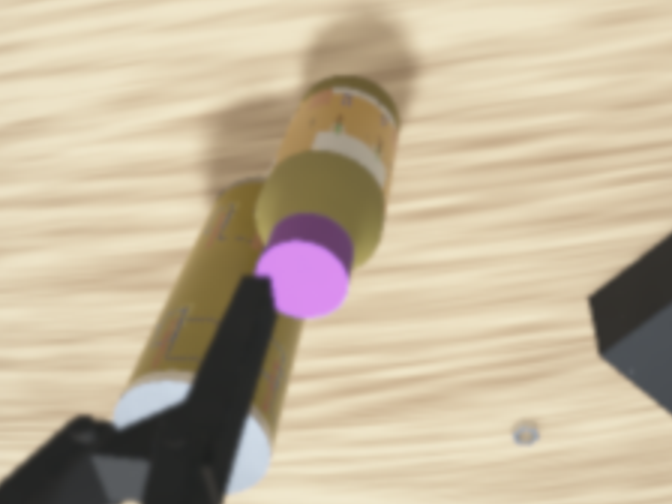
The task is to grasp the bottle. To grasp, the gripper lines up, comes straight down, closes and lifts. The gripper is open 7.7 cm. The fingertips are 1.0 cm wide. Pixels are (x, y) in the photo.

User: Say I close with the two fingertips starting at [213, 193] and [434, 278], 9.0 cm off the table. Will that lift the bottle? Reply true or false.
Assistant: true
